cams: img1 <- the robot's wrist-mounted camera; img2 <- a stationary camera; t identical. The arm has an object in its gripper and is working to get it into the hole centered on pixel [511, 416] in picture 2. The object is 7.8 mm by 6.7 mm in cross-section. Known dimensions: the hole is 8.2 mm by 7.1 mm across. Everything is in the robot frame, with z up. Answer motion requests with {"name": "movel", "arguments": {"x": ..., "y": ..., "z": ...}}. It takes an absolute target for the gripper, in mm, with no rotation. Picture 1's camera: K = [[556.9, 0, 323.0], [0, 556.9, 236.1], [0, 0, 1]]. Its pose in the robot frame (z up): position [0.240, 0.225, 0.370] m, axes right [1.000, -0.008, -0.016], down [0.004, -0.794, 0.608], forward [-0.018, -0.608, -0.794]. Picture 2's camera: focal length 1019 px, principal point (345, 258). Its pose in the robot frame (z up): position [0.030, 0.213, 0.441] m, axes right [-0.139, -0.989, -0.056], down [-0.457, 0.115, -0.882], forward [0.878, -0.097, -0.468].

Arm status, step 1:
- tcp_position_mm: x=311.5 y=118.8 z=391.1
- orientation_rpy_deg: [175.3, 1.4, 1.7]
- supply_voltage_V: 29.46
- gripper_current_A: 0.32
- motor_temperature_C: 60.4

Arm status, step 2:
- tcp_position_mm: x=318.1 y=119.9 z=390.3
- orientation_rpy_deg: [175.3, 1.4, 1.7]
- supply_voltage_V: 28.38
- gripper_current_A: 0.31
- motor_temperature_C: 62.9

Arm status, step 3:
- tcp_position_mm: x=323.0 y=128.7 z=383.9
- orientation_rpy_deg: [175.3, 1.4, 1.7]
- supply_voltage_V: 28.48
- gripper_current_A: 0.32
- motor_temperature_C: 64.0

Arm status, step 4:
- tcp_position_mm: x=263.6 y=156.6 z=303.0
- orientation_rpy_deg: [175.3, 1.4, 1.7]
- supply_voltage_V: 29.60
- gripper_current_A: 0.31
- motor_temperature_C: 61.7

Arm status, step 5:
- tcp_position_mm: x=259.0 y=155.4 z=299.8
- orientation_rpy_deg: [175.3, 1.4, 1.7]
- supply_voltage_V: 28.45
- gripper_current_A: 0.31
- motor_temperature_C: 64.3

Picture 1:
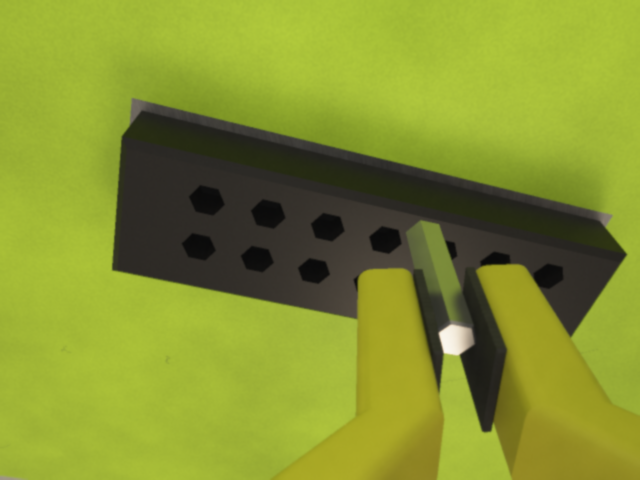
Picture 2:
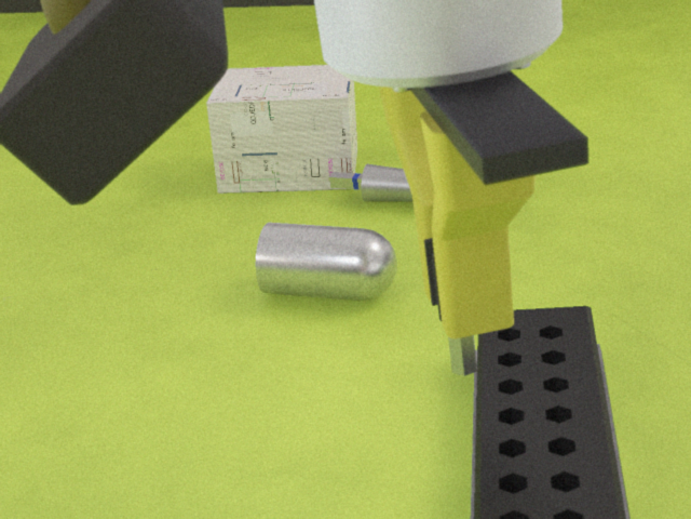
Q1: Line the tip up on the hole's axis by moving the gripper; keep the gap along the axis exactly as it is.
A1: {"name": "movel", "arguments": {"x": 253.2, "y": 144.8, "z": 300.8}}
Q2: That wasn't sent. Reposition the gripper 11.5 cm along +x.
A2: {"name": "movel", "arguments": {"x": 374.0, "y": 155.4, "z": 299.8}}
